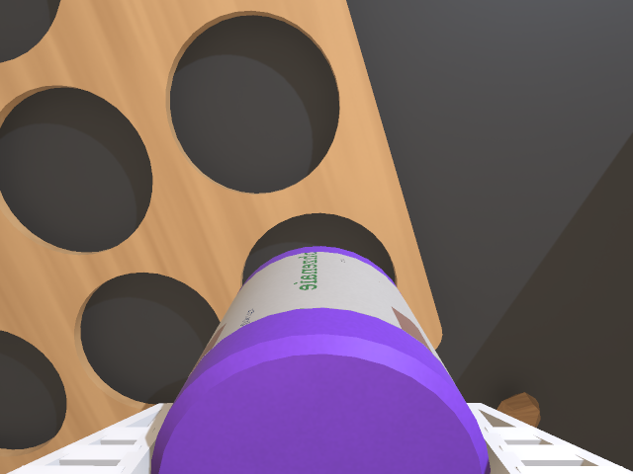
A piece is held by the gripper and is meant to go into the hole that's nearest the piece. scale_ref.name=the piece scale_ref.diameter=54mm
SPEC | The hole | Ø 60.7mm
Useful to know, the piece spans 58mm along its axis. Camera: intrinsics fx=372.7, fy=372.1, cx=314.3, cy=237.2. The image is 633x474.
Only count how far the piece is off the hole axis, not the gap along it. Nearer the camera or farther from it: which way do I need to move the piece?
Nearer the camera.
